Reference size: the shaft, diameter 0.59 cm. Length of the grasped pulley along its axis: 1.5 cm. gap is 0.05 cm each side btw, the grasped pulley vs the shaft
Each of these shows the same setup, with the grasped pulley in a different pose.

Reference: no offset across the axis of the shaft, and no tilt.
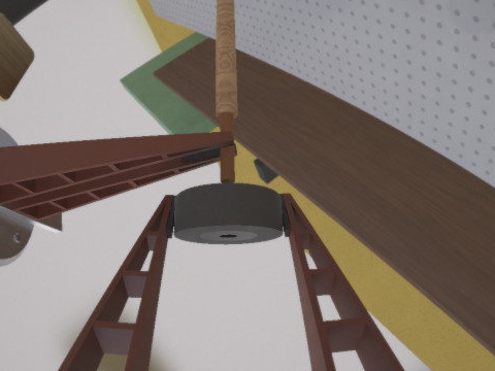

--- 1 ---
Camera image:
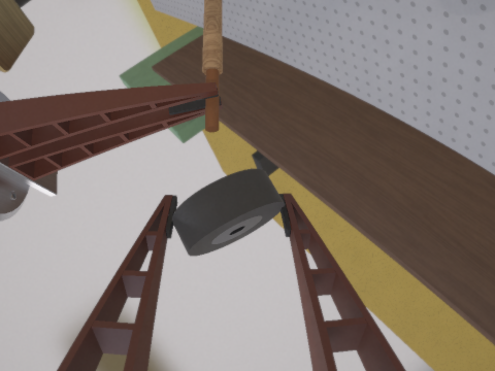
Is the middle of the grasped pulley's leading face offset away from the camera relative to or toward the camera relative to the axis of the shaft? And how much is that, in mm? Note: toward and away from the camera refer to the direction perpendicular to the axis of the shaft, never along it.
0.0 mm
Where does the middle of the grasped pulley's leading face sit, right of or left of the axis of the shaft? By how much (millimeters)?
right, 3.0 mm
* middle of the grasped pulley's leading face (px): (219, 197)

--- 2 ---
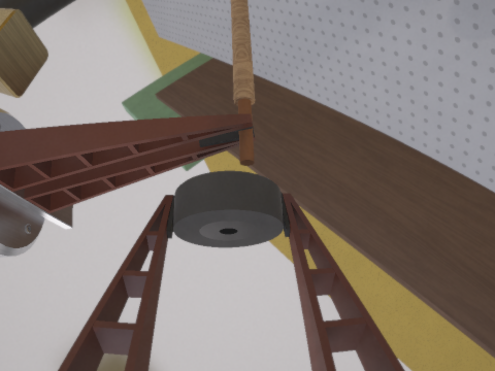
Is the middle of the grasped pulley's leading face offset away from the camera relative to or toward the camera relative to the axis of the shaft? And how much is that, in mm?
away, 1.8 mm
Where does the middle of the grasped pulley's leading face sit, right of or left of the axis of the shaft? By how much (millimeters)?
left, 8.2 mm
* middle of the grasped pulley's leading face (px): (227, 195)

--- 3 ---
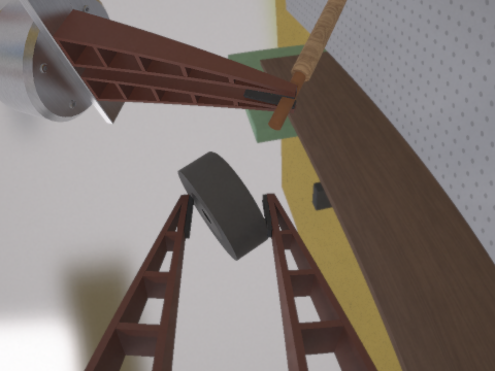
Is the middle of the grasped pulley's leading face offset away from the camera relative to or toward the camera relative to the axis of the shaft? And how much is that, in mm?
away, 2.1 mm
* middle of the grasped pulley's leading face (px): (238, 195)
